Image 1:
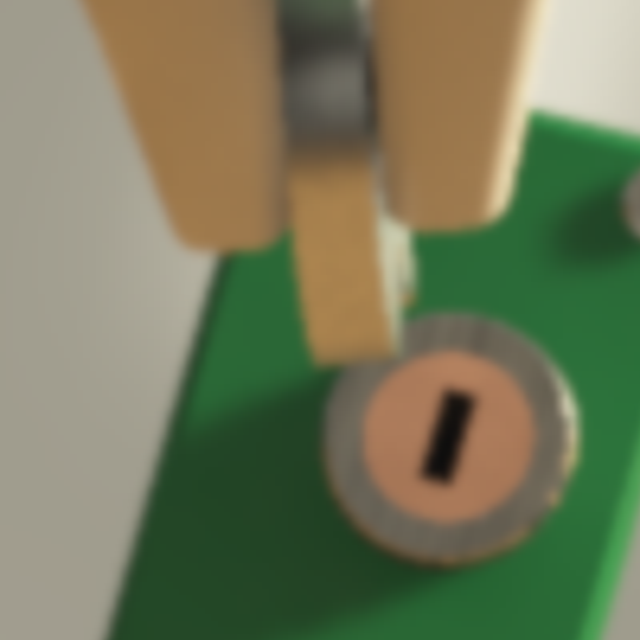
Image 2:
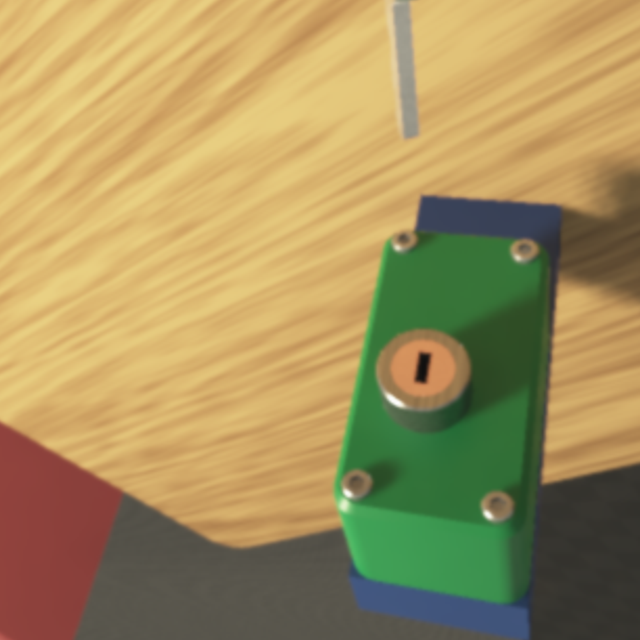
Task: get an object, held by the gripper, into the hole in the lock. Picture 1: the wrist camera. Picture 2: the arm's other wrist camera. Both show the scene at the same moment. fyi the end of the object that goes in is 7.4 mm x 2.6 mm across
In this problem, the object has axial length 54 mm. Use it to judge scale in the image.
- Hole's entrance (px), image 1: (448, 436)
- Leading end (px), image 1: (389, 269)
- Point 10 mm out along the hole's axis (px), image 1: (448, 421)
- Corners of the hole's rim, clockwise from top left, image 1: (444, 386), (479, 395), (451, 487), (417, 478)
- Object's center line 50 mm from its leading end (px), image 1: (327, 85)
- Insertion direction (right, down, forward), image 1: [0.16, 0.01, 0.99]
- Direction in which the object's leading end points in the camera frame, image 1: [0.20, 0.00, 0.98]
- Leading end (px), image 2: (407, 133)
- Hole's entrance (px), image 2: (422, 367)
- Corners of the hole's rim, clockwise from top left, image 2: (418, 351), (432, 353), (427, 384), (413, 382)
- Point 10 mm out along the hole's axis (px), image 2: (418, 342)
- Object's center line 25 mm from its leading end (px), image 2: (398, 18)
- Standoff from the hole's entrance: 73.8 mm
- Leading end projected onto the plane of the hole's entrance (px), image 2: (440, 369)
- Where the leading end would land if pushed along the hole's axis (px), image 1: (402, 425)
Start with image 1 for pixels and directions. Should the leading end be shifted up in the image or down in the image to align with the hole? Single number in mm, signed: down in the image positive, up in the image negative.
+1.0
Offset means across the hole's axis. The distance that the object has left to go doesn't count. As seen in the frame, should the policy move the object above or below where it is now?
Below
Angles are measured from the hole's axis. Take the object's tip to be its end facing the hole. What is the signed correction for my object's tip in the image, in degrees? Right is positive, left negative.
-2°
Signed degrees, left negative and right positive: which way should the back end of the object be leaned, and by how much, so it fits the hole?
+2°
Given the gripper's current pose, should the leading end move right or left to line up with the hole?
Right
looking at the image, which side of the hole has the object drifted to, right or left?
left
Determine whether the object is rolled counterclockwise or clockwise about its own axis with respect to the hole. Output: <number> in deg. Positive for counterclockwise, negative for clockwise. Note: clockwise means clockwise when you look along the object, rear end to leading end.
+21
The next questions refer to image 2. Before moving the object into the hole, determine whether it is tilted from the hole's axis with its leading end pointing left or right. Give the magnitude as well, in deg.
Left, 2°
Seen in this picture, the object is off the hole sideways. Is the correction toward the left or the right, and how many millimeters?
Toward the left, 3.6 mm
